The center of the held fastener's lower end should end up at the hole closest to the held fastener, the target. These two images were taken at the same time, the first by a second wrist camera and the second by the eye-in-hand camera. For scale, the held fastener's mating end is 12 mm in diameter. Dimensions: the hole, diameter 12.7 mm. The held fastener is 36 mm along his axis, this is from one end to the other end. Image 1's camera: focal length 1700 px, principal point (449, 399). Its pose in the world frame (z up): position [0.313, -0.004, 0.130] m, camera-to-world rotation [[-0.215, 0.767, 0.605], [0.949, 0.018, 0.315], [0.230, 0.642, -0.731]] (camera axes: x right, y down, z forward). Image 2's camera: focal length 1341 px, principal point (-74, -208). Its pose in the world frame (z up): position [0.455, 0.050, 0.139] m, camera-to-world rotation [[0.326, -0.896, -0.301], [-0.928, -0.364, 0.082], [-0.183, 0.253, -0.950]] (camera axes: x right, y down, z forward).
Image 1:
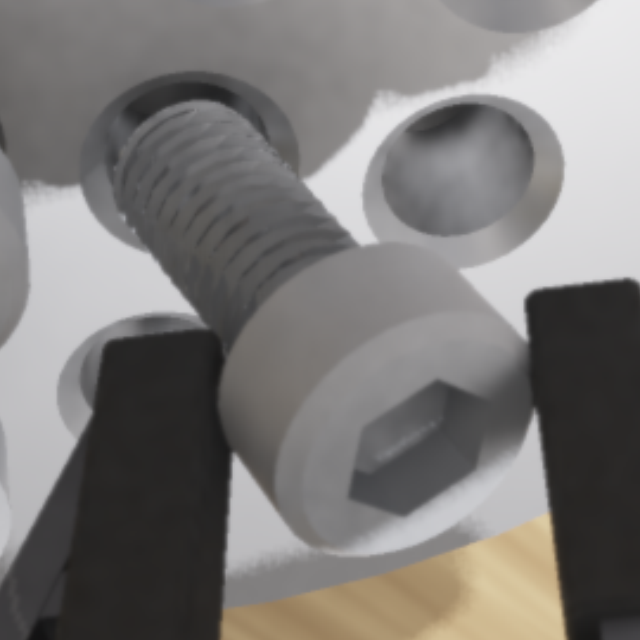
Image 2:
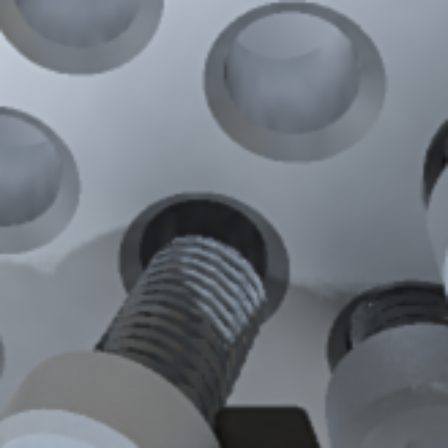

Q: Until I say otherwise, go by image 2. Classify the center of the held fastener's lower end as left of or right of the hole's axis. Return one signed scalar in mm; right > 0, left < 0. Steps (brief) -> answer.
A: Tip at (207, 289), hole at (203, 267)
Gap along the axis ≈ 1.7 mm
Pushed straight in, it lands at (206, 279)
Its miss has a component of 3.4 px right
Scale that way ≈ 10.29 px/mm
Offset = 3.4 / 10.29 = 0.3 mm
=> 0.3

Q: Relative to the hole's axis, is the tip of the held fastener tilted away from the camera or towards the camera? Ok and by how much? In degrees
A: 3° away

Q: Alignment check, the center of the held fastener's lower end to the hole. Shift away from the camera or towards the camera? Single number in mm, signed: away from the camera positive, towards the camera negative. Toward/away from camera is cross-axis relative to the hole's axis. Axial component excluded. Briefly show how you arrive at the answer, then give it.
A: Image 2: tip at (207, 289), hole at (203, 267)
Image 1: tip at (184, 168), hole at (190, 168)
Let g be the gap along the axis, d the offset away from image 2's camera, and s the offset to the right in image 2
s ≈ 0.3 mm
In image 2 it looks 2.1 mm out along the axis: 0.56 g + 0.83 d = 2.1
In image 1 it looks -0.1 mm out along the axis: 0.55 g - 0.83 d + 0.09 s = -0.1
Solving: g = 1.8 mm, d = 1.3 mm
=> -1.3

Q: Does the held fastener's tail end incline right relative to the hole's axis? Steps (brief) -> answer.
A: Tip at (207, 289)
20 mm back along its center line: (141, 410)
If it were straight, that would be at (211, 433)
The difference has a component of 69.4 px left
At about 12.04 px/mm, that's 69.4 / 12.04 = 5.8 mm
Its tail end leans asin(5.8 / 20) = 17° that way, so its tip points right
=> No
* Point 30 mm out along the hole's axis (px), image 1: (247, 427)
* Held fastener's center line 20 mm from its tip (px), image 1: (305, 312)
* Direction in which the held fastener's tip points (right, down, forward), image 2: [0.46, -0.19, 0.87]
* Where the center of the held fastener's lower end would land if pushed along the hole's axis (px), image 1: (181, 155)
